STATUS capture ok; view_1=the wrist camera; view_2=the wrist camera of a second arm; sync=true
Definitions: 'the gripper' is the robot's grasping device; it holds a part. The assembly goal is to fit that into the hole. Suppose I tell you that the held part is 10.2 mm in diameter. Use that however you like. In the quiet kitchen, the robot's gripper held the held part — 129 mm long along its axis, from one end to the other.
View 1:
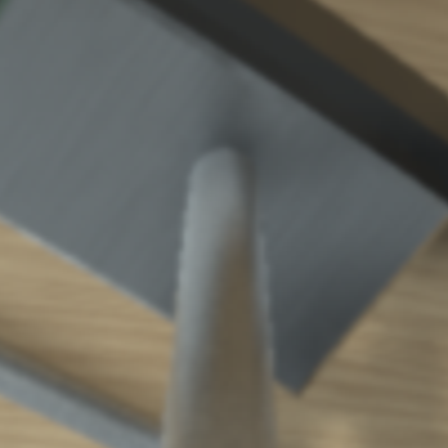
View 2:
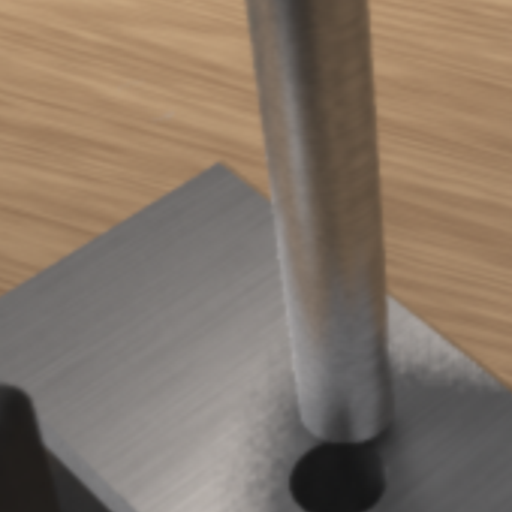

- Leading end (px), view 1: (224, 181)
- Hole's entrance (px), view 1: (232, 233)
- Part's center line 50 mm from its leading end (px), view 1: (222, 287)
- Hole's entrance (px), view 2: (338, 479)
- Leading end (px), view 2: (347, 408)
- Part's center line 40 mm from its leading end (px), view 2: (315, 85)
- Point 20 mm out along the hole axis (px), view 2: (315, 354)
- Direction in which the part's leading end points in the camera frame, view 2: [-0.02, 0.65, 0.76]
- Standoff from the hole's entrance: 0.7 mm
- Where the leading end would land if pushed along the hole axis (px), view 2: (348, 412)
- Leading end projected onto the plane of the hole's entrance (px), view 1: (224, 179)

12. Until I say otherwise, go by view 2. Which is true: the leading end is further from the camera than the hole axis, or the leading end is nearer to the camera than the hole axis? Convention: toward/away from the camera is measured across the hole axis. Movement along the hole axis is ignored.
Further

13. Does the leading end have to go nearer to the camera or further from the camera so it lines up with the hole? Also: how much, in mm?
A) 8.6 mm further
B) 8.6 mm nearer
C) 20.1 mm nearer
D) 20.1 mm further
B

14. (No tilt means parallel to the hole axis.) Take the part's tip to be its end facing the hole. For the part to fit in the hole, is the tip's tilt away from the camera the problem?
No

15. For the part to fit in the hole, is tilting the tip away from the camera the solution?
Yes

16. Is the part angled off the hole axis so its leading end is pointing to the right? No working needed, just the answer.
No
